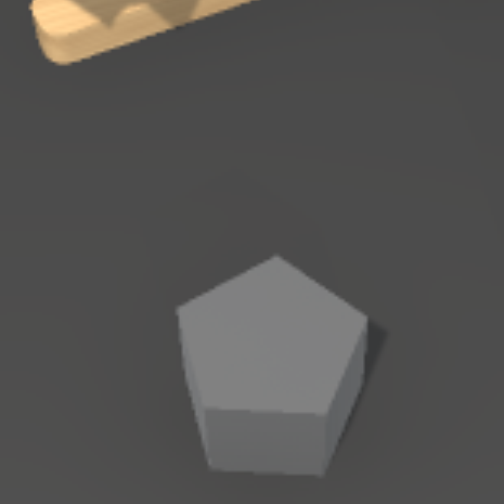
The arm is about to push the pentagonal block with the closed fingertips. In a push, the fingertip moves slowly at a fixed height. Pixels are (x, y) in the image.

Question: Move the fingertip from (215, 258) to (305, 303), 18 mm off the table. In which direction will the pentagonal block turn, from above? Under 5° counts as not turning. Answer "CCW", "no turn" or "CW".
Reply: CW
